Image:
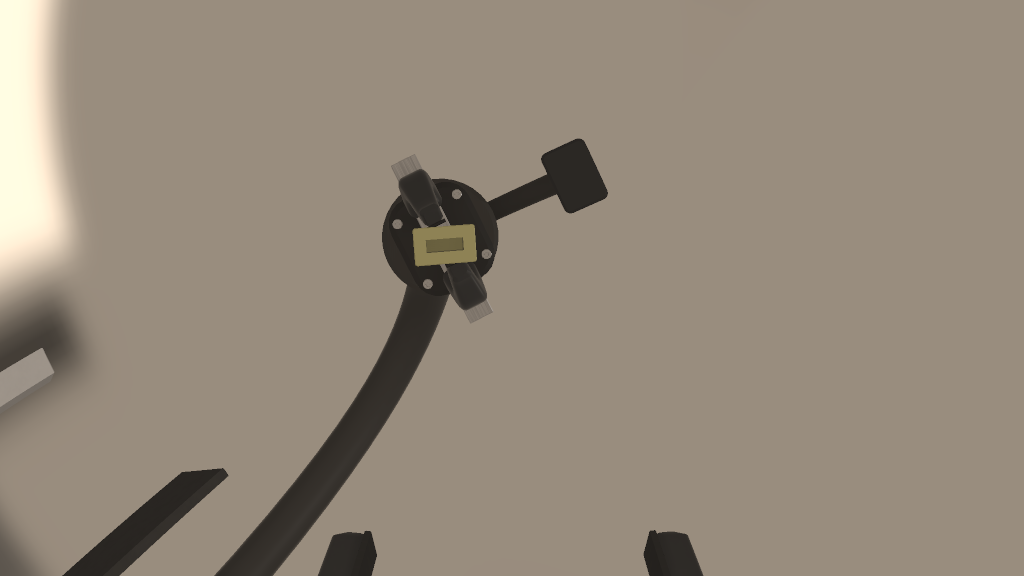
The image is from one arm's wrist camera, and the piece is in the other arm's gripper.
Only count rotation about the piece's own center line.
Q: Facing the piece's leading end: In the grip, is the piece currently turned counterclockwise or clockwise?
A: Clockwise

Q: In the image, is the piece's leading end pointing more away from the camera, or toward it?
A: Toward
